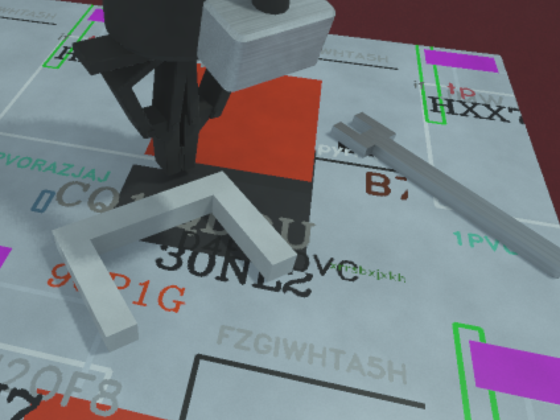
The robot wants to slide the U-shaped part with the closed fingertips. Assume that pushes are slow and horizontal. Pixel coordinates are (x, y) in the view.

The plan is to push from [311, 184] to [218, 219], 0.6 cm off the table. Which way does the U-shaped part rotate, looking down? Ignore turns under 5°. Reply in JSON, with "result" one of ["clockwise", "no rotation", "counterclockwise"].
{"result": "no rotation"}
